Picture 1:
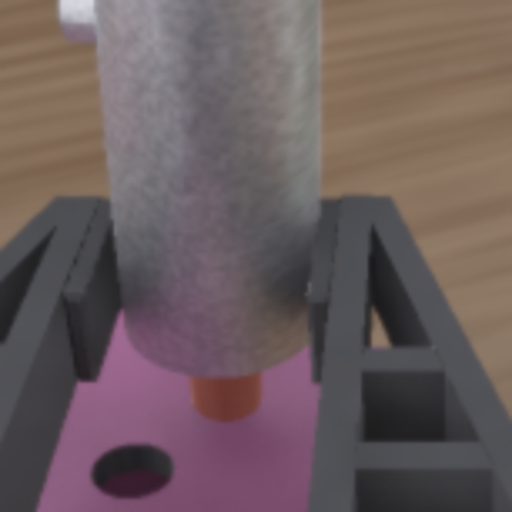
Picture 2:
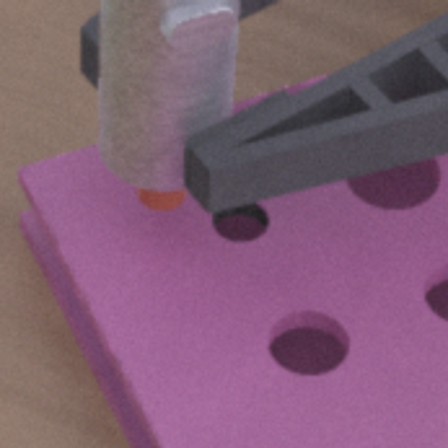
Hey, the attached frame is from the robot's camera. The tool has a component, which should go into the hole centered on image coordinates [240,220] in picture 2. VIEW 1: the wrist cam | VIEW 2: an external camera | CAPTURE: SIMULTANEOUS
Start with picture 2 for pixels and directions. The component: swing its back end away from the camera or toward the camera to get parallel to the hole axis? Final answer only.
Toward
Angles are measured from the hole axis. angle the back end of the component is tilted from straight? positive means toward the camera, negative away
-2.2°
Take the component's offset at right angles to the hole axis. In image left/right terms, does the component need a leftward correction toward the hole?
No
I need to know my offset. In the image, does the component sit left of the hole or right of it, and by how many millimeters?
Left of it, 11.1 mm
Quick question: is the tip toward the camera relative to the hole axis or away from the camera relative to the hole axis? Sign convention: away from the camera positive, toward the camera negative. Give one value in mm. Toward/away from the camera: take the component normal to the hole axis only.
1.9
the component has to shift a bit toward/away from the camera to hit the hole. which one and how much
toward, 1.9 mm
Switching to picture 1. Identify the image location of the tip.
[227, 399]
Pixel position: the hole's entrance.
[132, 470]
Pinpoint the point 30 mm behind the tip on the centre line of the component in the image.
[211, 124]
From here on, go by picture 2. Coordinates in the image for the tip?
[161, 193]
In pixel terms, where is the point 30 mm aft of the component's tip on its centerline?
[168, 34]
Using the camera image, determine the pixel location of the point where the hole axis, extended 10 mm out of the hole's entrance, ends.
[243, 172]
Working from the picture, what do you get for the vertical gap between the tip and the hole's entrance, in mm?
2.7 mm
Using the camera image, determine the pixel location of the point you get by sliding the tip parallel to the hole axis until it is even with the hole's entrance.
[161, 206]
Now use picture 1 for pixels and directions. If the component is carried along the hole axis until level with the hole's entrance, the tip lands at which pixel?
[229, 421]
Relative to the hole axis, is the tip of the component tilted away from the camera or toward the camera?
Away
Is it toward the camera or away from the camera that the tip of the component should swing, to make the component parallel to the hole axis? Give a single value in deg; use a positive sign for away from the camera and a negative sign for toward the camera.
-1.9
